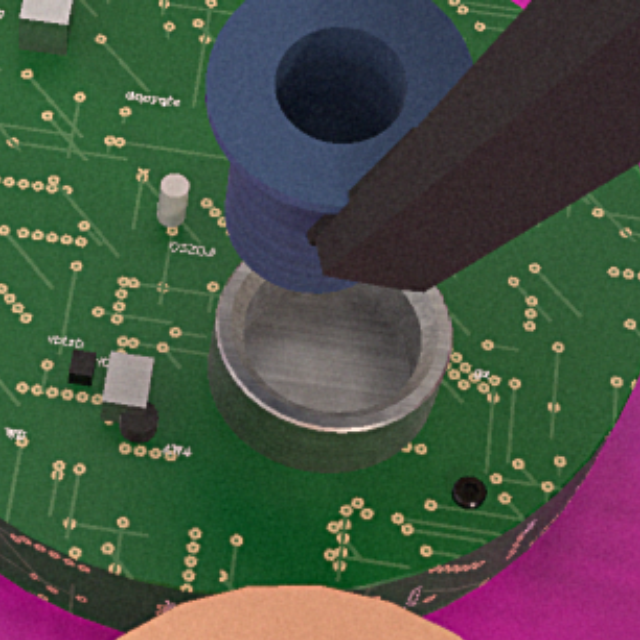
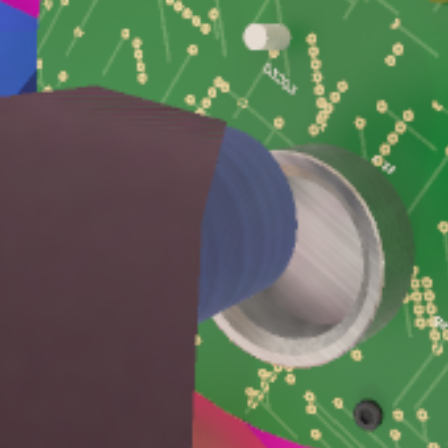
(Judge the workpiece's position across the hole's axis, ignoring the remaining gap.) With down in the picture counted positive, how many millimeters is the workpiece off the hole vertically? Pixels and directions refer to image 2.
-9.5 mm
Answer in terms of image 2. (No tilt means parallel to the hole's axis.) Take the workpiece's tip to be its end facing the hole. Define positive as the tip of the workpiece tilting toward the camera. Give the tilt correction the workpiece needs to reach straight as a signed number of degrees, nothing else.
-7
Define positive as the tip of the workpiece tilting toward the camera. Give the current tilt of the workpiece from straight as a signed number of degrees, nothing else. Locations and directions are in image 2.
7
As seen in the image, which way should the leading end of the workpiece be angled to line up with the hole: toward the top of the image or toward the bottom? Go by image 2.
bottom
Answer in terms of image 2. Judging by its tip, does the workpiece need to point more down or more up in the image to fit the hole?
down
